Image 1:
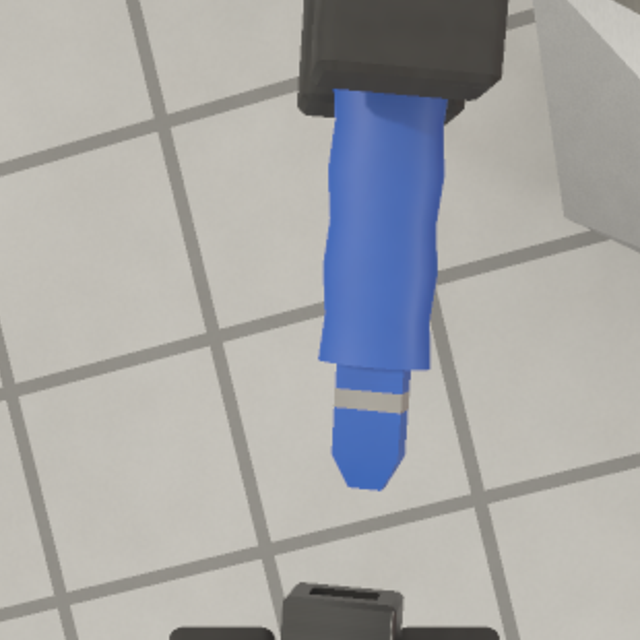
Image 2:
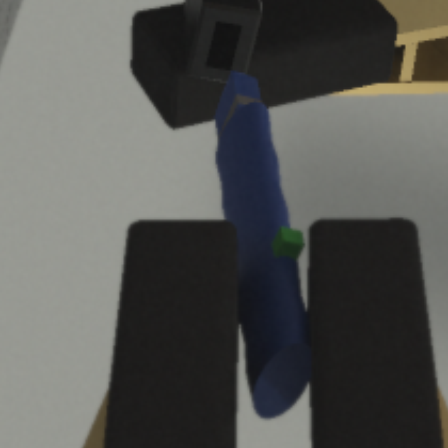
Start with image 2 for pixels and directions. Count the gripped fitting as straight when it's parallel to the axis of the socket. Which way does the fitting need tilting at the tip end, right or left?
Right
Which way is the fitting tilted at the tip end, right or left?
Left
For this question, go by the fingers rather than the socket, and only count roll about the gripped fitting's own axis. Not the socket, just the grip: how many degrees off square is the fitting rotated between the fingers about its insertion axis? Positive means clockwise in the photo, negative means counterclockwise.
21°
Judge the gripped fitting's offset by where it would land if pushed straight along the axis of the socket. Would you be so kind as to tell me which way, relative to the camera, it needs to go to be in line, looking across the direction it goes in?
Away from the camera
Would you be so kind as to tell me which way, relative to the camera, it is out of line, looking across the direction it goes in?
Toward the camera
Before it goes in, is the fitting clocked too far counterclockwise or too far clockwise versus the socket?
clockwise
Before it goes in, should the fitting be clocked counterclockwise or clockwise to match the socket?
counterclockwise
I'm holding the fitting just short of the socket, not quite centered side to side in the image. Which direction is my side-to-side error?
Rightward.
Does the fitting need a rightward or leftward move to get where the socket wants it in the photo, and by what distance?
Leftward, 0.6 mm
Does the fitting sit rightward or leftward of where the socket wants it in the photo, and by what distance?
Rightward, 0.6 mm
